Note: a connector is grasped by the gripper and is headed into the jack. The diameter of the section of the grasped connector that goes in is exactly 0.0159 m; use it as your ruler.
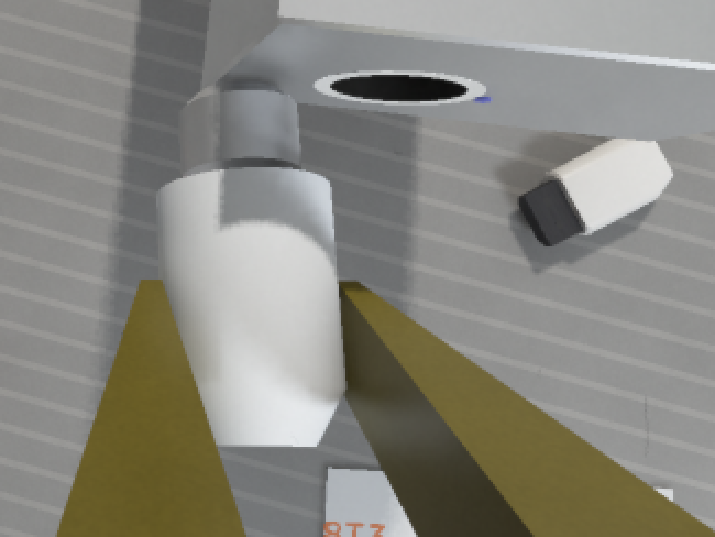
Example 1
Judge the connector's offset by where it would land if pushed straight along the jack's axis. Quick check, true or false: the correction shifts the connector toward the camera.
True
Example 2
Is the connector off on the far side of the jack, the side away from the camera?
Yes
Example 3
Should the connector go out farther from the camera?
No
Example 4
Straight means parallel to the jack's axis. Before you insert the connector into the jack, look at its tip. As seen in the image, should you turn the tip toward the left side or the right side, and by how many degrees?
The right side, 9 degrees
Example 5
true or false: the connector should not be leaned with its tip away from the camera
true
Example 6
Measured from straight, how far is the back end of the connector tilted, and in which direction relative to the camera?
10°, toward the camera
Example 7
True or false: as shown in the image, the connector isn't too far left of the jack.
False
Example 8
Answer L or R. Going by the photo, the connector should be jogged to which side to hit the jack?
R
